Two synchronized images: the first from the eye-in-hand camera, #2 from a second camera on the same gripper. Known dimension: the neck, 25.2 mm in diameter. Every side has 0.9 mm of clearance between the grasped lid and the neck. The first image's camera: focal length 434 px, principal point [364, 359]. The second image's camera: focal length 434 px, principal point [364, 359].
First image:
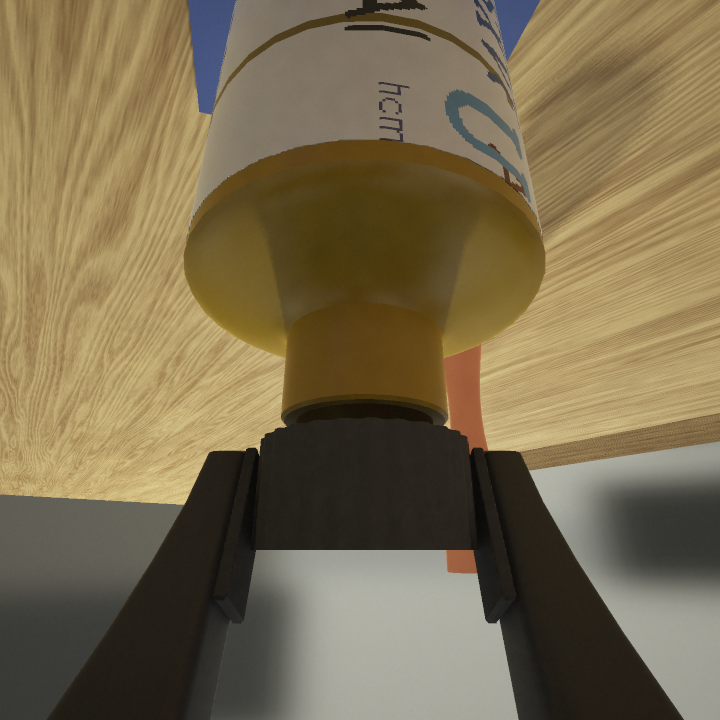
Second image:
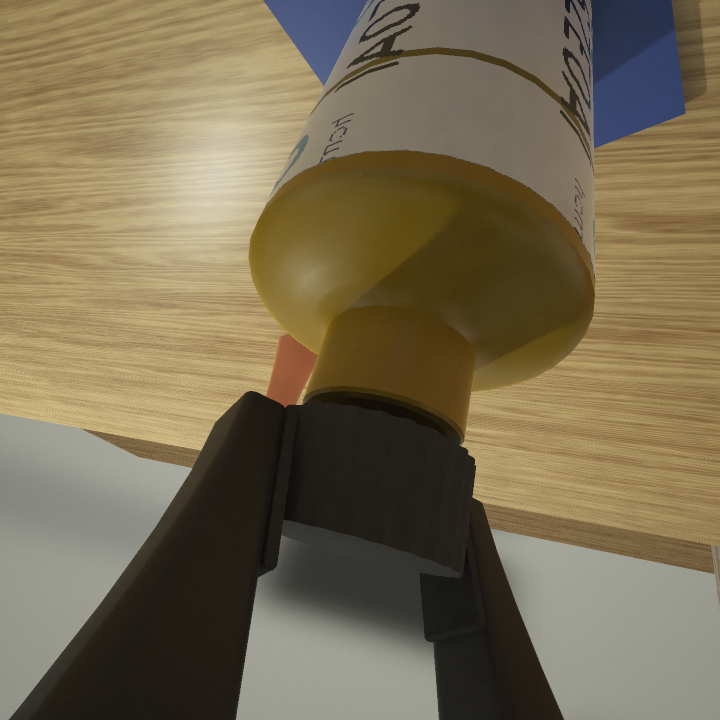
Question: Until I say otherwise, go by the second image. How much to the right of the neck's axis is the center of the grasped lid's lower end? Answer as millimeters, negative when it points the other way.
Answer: -0.5
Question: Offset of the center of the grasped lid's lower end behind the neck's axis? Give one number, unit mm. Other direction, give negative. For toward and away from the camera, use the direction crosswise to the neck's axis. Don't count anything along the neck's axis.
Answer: 0.7
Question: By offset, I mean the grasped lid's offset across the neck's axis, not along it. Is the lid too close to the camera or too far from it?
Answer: Too far
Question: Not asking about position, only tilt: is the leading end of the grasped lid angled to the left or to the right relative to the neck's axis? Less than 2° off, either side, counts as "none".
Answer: none
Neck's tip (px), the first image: [364, 424]
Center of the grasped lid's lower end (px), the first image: [364, 445]
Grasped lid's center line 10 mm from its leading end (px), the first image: [364, 516]
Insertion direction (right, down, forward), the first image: [0.00, -0.92, 0.40]
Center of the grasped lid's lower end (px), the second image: [372, 447]
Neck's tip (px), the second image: [380, 428]
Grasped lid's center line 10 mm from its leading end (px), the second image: [356, 514]
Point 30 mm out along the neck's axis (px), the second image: [326, 657]
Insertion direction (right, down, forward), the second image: [0.24, -0.85, 0.47]
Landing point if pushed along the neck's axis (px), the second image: [377, 428]
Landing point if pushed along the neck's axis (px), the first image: [364, 425]
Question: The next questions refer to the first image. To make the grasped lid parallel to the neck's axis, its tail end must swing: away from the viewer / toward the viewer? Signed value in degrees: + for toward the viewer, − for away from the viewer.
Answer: 0
